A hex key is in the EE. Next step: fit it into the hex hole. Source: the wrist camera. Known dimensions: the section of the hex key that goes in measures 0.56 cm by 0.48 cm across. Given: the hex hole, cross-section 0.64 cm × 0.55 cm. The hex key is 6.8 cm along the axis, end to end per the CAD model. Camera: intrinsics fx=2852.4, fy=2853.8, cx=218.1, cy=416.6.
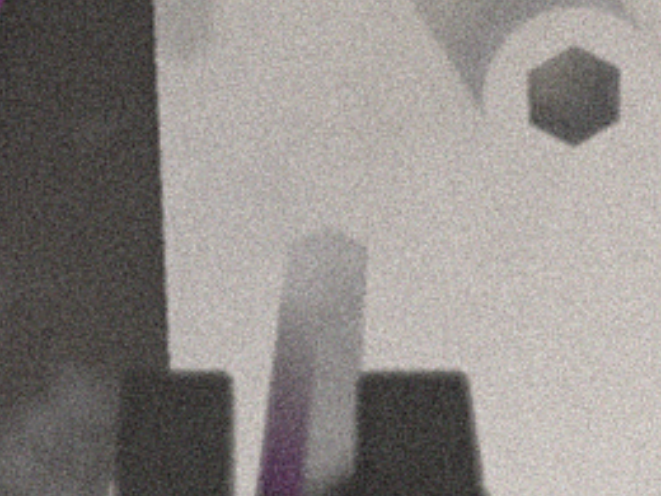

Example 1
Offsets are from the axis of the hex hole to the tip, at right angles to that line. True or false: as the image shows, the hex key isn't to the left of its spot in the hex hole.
False
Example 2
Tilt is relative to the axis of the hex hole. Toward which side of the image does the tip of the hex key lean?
Right
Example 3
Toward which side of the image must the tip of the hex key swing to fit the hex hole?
Left
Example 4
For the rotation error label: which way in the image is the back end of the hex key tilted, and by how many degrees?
Left, 3°
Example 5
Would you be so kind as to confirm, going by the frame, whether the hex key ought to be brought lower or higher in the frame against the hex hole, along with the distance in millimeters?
Higher, 10 mm
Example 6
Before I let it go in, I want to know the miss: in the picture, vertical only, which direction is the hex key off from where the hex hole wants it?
Down
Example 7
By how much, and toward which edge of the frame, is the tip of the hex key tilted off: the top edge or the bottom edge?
5° toward the top edge
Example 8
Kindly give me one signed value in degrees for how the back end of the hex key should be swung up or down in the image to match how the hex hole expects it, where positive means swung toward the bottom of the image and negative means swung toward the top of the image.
-5°
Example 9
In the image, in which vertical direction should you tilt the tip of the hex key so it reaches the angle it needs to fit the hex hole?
Down
